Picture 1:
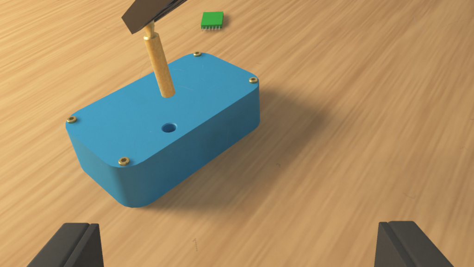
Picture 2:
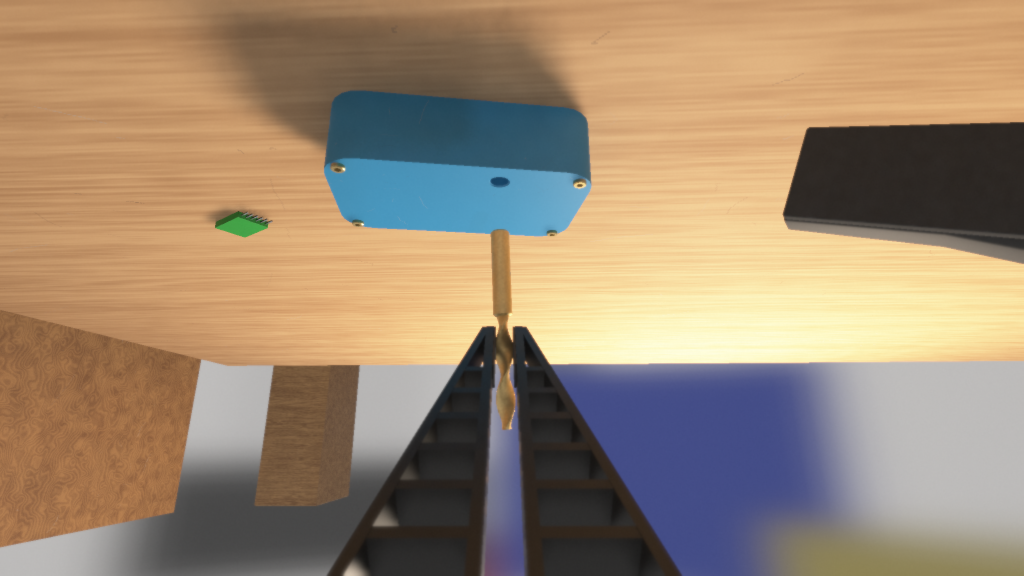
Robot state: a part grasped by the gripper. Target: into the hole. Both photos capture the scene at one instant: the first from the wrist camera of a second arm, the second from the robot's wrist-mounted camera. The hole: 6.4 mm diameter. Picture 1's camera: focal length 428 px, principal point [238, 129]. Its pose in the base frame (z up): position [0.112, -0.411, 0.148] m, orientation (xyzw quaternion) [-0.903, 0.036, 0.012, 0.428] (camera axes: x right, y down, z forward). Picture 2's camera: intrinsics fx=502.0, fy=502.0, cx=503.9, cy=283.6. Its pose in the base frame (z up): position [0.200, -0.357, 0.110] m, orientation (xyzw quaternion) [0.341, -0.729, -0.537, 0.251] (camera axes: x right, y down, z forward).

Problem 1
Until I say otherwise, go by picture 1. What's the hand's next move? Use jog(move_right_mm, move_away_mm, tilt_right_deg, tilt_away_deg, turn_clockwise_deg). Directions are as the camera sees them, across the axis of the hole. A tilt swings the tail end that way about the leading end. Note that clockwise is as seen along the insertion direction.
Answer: jog(-2.5, 3.5, 5, -3, 0)
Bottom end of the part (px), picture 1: [168, 94]
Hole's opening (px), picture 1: [169, 127]
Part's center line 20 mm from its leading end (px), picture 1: [156, 52]
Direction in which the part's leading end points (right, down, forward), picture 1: [0.16, 0.78, 0.60]
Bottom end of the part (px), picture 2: [499, 231]
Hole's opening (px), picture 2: [499, 182]
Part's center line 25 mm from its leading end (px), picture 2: [502, 307]
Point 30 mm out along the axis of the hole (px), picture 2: [499, 264]
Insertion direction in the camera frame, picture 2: [0.00, -0.95, 0.30]
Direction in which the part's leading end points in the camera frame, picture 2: [-0.03, -0.98, 0.20]
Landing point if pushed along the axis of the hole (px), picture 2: [500, 176]
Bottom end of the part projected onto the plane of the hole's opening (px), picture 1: [175, 131]

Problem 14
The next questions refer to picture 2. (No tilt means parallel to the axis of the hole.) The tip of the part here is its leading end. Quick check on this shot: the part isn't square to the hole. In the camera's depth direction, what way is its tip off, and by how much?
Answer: Toward the camera, 6°
